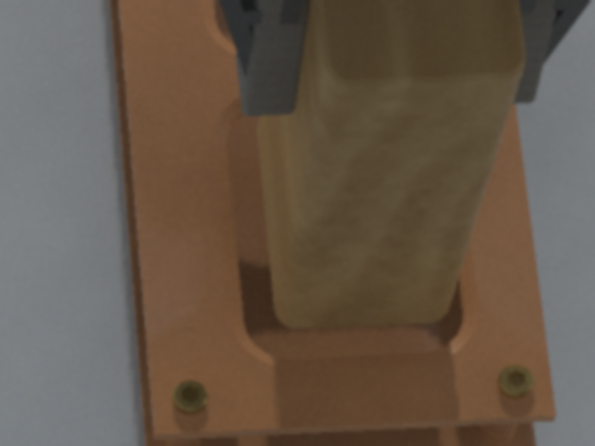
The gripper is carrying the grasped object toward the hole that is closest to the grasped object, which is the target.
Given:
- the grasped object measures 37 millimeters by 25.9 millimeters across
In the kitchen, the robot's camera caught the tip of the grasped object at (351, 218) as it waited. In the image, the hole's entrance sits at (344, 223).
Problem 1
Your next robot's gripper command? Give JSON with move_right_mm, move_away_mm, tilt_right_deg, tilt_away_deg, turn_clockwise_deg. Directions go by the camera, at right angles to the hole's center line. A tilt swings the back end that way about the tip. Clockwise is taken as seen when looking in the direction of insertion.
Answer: {"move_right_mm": -0.9, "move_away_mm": -0.3, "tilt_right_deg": 0, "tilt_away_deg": 0, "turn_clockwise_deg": 0}
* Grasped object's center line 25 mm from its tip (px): (372, 130)
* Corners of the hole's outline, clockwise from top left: (224, 102), (438, 92), (469, 347), (247, 358)
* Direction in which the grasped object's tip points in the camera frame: [0.02, 0.36, 0.93]
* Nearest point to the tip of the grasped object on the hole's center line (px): (345, 218)
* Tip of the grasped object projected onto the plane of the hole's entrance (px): (350, 222)
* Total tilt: 0°
